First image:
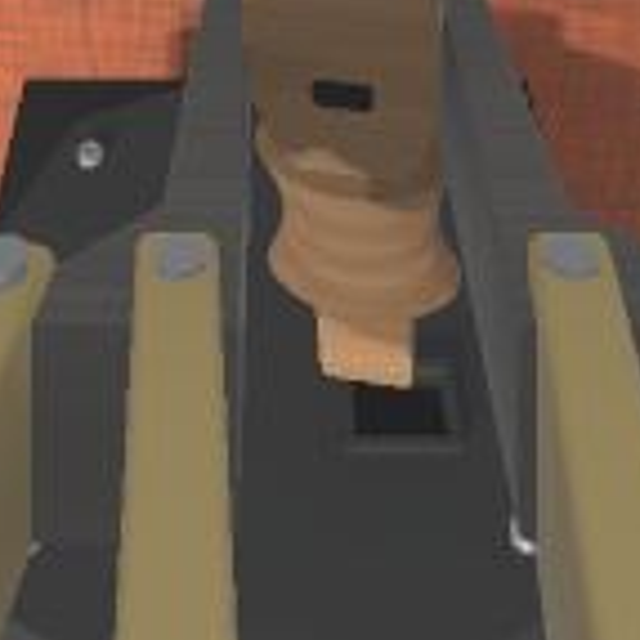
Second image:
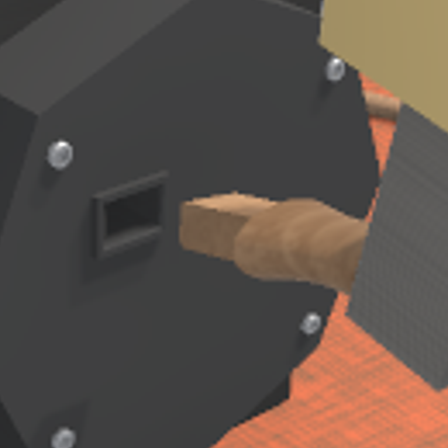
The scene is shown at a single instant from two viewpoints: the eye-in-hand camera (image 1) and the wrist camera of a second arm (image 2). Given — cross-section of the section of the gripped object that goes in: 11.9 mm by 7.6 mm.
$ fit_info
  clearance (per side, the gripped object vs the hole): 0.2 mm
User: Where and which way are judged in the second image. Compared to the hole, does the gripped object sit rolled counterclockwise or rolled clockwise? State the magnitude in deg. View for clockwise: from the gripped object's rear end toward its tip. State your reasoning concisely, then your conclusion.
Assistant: Across its tip, its midline runs from (200, 236) to (201, 199)
Matched to the hole, that would run from (203, 236) to (199, 199)
So it's rolled about 10° clockwise
Answer: clockwise, 10 deg
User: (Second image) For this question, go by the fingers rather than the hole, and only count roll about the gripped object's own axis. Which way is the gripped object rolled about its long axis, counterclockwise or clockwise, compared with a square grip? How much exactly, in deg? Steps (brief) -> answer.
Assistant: Across its tip, its midline runs from (200, 236) to (201, 199)
Square in the fingers, that would run from (203, 236) to (199, 199)
So it's rolled about 10° clockwise
Answer: clockwise, 10 deg
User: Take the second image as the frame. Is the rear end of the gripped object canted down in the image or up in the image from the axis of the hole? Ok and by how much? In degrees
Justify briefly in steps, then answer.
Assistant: Tip at (201, 218)
30 mm back along its center line: (341, 252)
If it were straight, that would be at (331, 291)
The difference has a component of 39.1 px up in the image
At about 6.61 px/mm, that's 39.1 / 6.61 = 5.9 mm
Its rear end leans asin(5.9 / 30) = 11° that way, so its tip points down in the image
Answer: up, 11 deg
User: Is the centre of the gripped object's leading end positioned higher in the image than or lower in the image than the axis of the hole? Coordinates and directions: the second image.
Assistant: higher
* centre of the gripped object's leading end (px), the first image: (370, 354)
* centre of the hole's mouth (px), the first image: (399, 400)
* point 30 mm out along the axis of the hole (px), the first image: (404, 219)
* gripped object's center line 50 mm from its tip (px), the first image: (352, 102)
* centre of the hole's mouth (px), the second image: (134, 216)
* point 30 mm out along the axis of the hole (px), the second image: (254, 287)
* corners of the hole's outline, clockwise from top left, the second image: (106, 205), (162, 186), (161, 227), (106, 247)
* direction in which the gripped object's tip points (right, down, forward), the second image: [-0.72, -0.19, 0.67]
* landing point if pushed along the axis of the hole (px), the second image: (155, 192)
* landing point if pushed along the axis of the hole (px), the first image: (368, 425)
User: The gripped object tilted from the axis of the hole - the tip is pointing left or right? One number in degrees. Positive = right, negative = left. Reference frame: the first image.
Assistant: +3
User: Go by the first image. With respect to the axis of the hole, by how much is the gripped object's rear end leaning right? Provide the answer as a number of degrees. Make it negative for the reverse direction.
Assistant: -3
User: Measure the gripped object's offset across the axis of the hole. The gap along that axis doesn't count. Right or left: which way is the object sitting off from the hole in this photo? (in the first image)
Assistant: left
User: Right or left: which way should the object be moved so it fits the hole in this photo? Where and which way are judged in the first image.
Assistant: right
